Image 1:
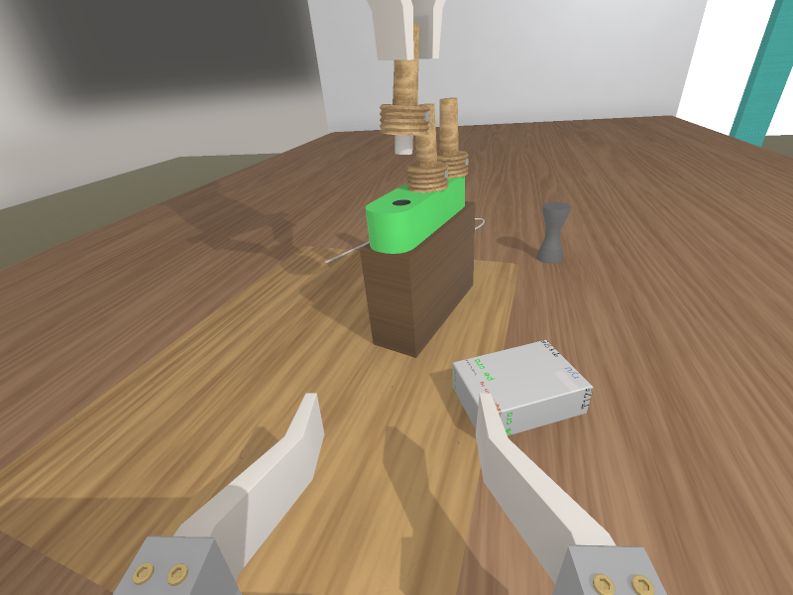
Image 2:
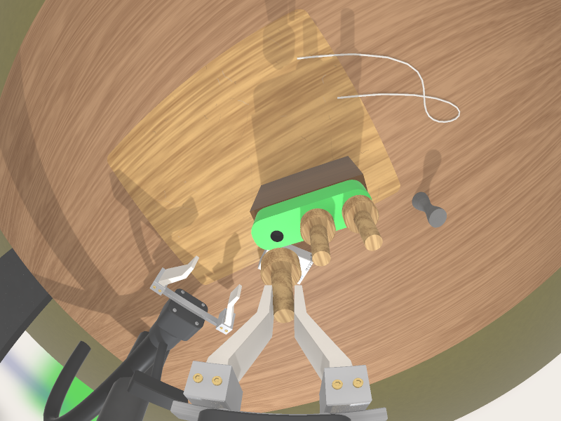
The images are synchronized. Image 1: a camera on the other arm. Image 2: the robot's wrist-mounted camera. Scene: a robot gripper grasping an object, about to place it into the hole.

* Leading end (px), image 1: (403, 153)
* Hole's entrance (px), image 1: (401, 202)
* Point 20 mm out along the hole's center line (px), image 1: (398, 166)
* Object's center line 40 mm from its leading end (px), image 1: (406, 68)
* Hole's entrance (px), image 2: (277, 236)
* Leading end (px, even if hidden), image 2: (279, 254)
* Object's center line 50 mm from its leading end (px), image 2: (283, 306)
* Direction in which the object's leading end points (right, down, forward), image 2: [-0.06, -0.46, 0.89]
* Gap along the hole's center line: 26.2 mm
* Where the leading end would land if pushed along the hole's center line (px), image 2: (281, 236)
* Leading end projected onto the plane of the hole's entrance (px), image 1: (406, 200)
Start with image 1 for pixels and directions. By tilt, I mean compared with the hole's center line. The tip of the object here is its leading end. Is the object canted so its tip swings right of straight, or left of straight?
Left
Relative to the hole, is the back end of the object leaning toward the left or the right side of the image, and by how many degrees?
Toward the right side, 6.1 degrees
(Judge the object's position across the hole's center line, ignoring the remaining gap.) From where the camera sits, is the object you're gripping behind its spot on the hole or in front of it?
Behind
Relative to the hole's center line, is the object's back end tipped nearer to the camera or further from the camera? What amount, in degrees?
Further, 3.1 degrees
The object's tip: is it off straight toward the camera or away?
Toward, by 3.1°.
